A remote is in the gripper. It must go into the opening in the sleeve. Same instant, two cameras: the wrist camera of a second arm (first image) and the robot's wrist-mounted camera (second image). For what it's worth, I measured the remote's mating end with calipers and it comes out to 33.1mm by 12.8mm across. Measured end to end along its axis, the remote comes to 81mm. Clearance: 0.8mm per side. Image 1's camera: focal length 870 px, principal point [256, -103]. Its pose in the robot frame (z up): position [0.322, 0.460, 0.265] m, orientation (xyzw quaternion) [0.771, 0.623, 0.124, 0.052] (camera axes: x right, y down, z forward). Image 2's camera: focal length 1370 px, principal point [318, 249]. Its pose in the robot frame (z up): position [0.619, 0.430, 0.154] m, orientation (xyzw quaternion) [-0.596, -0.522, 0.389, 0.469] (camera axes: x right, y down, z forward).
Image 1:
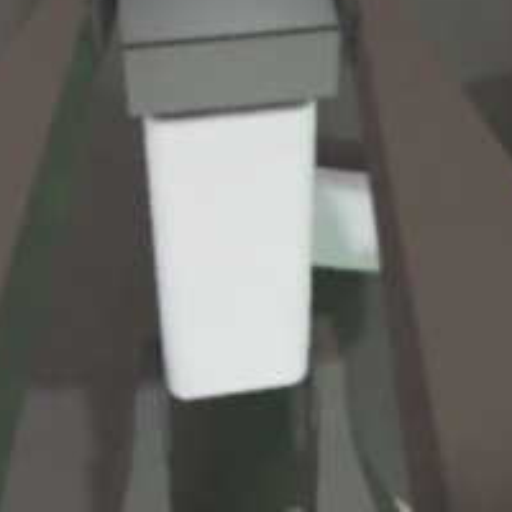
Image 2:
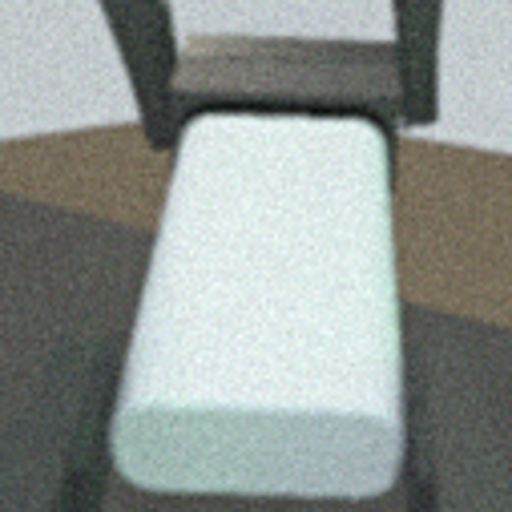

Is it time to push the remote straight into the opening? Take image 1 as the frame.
Yes. It's lined up and straight, so push it straight in.
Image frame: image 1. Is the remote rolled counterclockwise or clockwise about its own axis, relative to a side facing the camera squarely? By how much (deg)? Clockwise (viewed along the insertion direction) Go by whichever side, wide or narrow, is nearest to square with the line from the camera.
6° clockwise
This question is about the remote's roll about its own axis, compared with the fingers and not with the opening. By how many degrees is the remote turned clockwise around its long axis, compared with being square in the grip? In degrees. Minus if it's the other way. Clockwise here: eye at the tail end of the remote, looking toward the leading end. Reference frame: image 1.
0
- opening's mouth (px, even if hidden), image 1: [228, 75]
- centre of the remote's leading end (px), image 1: [229, 94]
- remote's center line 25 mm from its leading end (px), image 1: [232, 189]
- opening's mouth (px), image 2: [284, 142]
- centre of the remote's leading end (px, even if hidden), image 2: [283, 153]
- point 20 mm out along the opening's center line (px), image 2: [280, 194]
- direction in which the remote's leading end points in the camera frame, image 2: [0.01, -0.47, 0.88]
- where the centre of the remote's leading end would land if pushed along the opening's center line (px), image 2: [284, 142]
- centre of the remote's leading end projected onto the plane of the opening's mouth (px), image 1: [228, 75]
